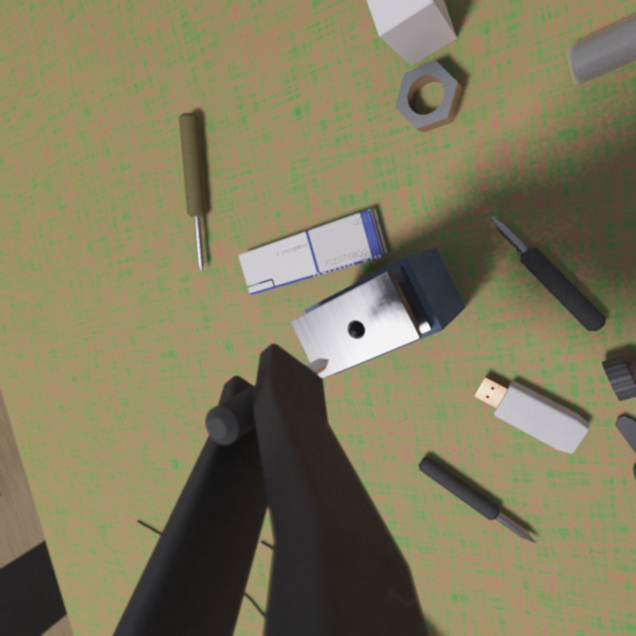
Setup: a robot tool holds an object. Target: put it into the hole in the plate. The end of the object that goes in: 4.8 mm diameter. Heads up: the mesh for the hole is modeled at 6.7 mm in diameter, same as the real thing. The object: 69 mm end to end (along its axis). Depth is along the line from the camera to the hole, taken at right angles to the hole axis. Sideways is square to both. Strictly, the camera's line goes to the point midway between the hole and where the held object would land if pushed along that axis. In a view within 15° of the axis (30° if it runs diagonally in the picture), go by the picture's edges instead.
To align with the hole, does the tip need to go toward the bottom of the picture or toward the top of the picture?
up
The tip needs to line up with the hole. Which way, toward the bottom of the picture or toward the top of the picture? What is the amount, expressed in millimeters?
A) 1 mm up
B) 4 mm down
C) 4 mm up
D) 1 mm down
C
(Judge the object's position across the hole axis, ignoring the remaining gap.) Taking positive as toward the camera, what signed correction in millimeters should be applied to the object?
+3 mm
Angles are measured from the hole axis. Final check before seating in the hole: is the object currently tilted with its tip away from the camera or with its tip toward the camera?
It is tilted with its tip 5° away from the camera.
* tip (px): x=328, y=359
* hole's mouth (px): x=356, y=329
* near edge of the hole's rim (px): x=362, y=325
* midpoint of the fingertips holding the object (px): x=273, y=383
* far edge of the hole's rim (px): x=350, y=333
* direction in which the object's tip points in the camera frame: [0.39, -0.15, 0.91]
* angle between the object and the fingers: 34 degrees
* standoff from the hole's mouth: 25 mm
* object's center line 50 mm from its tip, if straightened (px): x=247, y=411
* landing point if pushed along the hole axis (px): x=355, y=342
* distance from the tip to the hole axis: 6 mm
